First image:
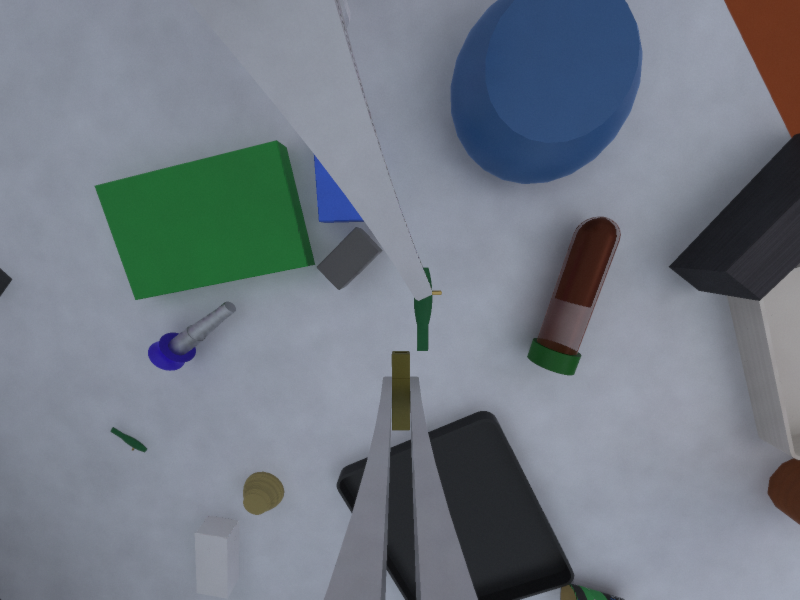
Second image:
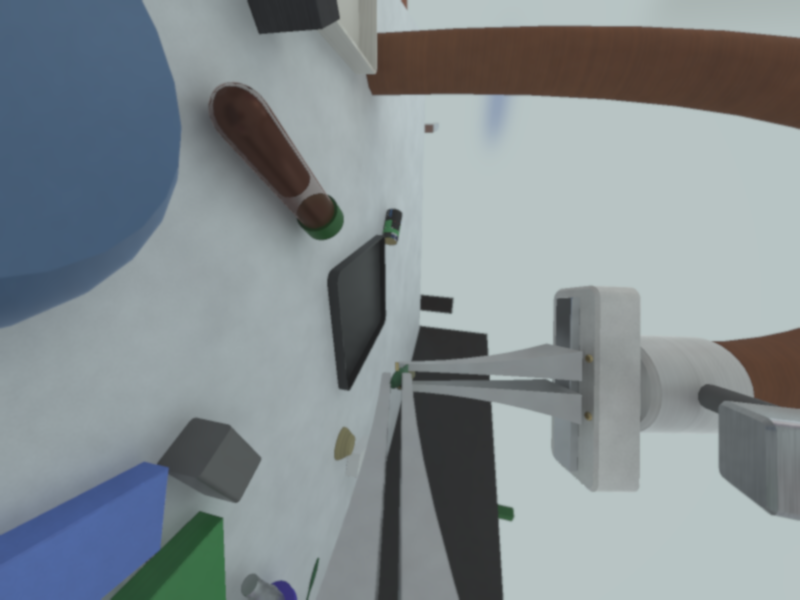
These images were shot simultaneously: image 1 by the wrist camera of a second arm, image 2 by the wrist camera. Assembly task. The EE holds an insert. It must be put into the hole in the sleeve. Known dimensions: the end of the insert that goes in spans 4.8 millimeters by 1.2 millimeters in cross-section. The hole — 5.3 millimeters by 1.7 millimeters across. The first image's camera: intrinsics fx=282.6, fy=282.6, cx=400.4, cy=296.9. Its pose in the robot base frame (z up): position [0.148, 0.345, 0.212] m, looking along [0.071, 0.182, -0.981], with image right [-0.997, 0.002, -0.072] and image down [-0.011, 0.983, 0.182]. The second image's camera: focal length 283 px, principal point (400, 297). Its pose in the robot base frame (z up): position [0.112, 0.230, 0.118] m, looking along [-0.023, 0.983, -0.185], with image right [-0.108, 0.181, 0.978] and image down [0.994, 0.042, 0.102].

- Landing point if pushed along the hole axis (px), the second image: (408, 367)

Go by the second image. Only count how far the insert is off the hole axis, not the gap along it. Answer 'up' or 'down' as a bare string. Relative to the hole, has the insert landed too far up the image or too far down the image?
up
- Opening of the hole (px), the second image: (401, 383)
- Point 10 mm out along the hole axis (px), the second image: (397, 387)
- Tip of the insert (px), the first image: (422, 350)
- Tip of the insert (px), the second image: (407, 368)
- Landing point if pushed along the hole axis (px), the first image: (422, 355)
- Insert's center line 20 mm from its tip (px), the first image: (423, 304)
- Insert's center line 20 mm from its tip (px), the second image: (399, 376)
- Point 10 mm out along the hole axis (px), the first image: (400, 330)
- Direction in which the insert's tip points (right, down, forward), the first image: [0.00, 0.99, 0.15]

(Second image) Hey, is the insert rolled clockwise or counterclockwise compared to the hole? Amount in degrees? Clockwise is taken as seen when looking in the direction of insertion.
Can't tell exactly from this view: probably between 0.0 degrees and 29.0 degrees counterclockwise. I'd look again from closer, or from another side.
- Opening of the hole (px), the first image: (400, 352)

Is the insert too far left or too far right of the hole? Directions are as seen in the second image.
right

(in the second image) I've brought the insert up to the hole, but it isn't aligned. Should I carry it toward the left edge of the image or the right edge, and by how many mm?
The left edge, 4.2 mm
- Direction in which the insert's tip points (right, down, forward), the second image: [0.21, 0.05, 0.98]

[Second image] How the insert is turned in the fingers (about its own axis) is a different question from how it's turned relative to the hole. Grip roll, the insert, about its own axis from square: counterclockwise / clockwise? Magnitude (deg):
Unclear from this view: somewhere between 2.0 degrees clockwise and 27.0 degrees counterclockwise. I'd look again from closer, or from another side.

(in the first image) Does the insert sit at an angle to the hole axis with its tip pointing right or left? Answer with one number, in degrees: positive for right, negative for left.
0.0

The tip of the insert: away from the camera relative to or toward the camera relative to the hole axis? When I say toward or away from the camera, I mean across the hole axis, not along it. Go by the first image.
Toward
